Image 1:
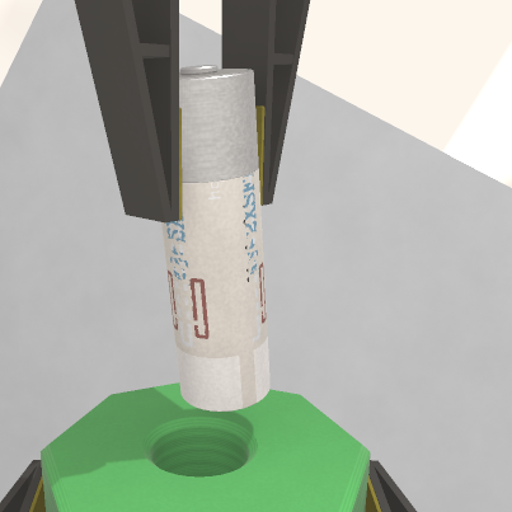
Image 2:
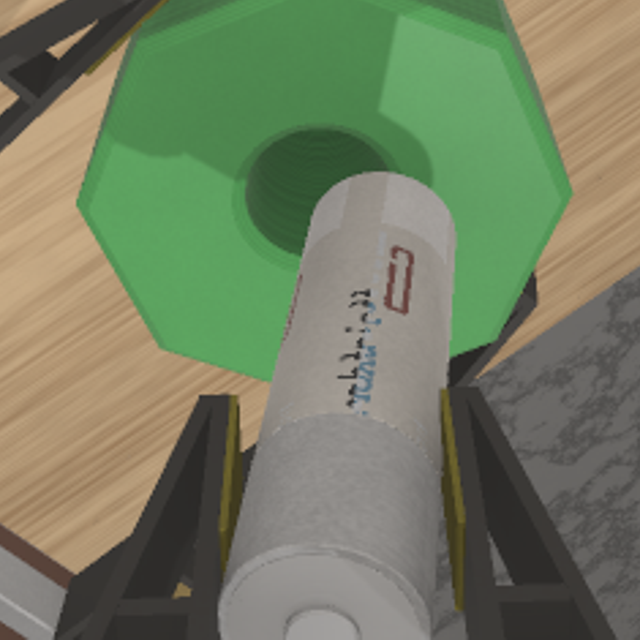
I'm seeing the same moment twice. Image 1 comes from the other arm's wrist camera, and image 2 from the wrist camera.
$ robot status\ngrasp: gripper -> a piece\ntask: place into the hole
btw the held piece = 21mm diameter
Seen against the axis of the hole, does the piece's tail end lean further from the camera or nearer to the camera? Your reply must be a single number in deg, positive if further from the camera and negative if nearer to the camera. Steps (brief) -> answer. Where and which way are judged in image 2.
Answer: If it were straight, the piece would be seen about 32° from end-on
It's seen about 33° from end-on
Its tail end leans 33 - 32 = 1° further from the camera, so its leading end points nearer to the camera
Answer: 1
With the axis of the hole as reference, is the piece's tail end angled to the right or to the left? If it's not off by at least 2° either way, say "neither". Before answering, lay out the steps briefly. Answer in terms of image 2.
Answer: Leading end at (382, 234)
50 mm back along its center line: (345, 482)
If it were straight, that would be at (403, 481)
The difference has a component of 57.5 px to the left
At about 9.12 px/mm, that's 57.5 / 9.12 = 6.3 mm
Its tail end leans asin(6.3 / 50) = 7° that way, so its leading end points to the right
Answer: left
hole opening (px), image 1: (199, 444)
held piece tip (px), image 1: (225, 387)
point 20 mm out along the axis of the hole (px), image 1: (199, 363)
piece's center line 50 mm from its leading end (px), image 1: (207, 176)
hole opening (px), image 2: (319, 201)
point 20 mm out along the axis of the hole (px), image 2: (319, 276)
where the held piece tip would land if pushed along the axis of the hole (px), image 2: (379, 195)
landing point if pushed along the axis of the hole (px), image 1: (224, 428)
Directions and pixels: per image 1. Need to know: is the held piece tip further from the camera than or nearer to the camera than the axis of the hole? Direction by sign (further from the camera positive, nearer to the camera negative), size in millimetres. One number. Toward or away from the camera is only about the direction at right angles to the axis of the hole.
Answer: 7.0
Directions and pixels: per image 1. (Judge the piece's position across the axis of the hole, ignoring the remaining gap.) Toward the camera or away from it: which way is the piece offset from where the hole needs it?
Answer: Away
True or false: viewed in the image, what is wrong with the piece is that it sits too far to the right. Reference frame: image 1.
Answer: True
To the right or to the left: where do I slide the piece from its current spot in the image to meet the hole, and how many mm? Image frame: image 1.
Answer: To the left, 5.8 mm
